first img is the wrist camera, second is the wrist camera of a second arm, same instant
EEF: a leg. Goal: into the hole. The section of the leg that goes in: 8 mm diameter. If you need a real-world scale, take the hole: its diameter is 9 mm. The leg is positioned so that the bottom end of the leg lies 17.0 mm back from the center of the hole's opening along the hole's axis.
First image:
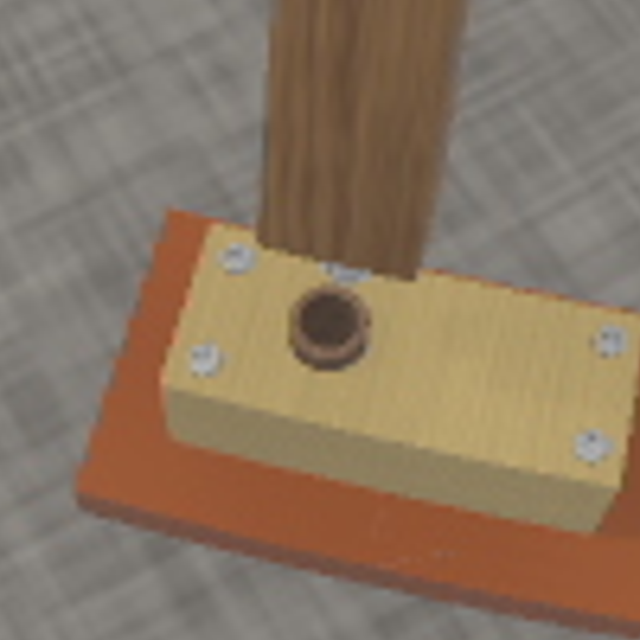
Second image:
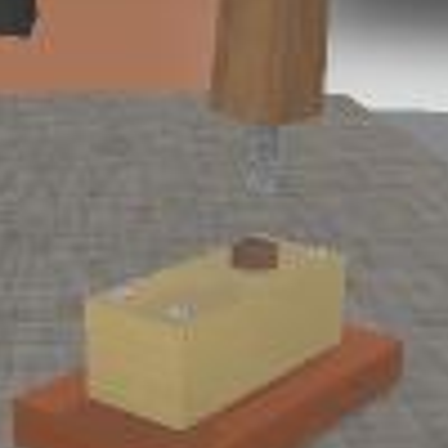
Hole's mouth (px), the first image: (328, 321)
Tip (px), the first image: (346, 261)
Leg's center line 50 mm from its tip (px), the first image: (369, 47)
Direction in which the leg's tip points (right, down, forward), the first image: [-0.04, 0.66, 0.75]
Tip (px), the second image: (260, 182)
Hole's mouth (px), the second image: (255, 244)
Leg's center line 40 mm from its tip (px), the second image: (272, 22)
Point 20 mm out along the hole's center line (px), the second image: (258, 167)
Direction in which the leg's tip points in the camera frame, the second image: [-0.08, 0.94, 0.34]
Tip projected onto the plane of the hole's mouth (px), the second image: (257, 247)
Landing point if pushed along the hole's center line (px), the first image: (343, 311)

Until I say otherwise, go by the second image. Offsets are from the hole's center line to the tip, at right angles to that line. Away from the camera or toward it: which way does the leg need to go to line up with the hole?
away

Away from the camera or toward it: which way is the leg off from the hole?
toward

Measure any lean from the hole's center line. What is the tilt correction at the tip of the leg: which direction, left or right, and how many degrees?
Right, 2°

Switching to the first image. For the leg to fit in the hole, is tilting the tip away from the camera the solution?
Yes

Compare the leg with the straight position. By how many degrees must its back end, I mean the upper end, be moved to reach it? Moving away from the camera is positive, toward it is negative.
-3°
